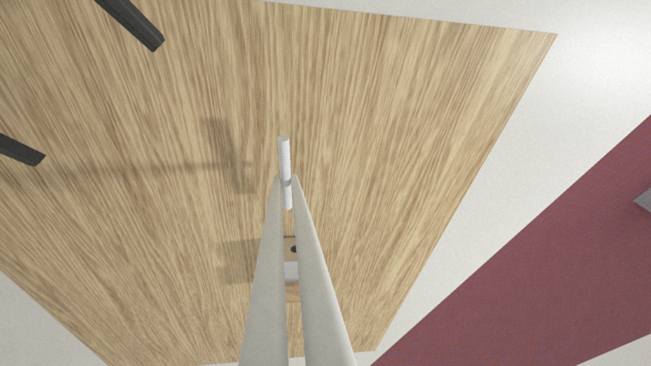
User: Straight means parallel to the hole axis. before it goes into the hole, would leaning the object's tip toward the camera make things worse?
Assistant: no
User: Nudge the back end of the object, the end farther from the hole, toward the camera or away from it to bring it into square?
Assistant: Away from it
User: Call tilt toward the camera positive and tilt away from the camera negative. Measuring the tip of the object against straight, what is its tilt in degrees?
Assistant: -5°
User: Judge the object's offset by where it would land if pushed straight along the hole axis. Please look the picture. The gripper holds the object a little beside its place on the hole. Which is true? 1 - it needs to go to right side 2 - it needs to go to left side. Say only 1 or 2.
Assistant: 1
